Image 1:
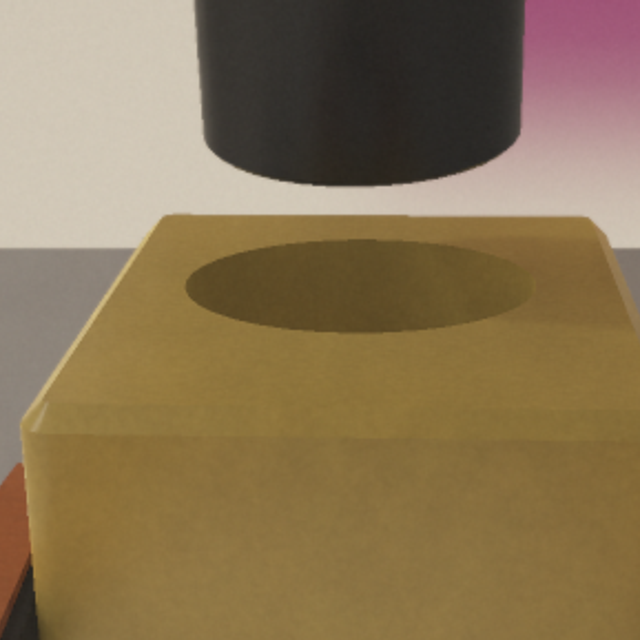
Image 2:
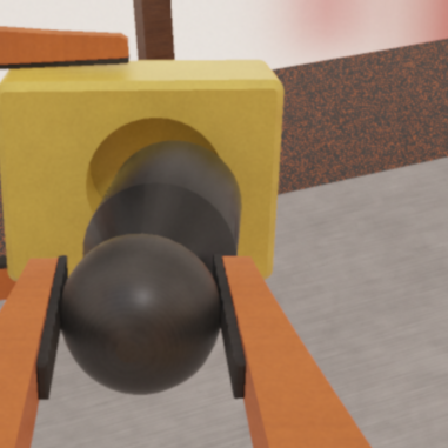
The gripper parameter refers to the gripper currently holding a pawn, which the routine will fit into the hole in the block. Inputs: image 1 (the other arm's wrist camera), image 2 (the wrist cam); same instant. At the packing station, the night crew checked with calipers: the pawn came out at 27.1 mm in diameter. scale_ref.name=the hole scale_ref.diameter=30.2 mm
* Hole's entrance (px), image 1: [360, 281]
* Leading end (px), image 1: [361, 133]
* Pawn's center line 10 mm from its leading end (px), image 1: [359, 15]
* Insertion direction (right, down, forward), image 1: [0.01, 0.92, 0.40]
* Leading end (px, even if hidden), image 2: [175, 204]
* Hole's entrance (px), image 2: [155, 185]
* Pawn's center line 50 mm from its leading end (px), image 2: [141, 311]
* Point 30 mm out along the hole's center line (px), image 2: [158, 237]
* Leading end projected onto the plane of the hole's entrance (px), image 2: [173, 185]
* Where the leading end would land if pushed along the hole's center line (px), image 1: [361, 270]
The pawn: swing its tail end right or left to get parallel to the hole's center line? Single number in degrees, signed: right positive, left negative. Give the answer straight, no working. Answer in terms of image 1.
1
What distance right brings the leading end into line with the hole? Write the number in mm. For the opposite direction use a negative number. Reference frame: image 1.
0
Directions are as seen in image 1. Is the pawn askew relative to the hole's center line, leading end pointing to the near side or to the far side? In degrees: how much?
Far side, 8 degrees
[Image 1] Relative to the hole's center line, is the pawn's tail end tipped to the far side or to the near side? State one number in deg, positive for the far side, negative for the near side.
-8
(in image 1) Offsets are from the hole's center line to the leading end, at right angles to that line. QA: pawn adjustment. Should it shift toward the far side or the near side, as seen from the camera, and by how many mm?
Near side, 4 mm
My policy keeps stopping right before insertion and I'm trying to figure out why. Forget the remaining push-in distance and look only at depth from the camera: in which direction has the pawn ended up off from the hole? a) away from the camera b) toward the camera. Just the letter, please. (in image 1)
a
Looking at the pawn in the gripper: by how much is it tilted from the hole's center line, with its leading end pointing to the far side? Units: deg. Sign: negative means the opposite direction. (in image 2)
2
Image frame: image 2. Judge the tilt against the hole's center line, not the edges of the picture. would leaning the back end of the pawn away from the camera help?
yes
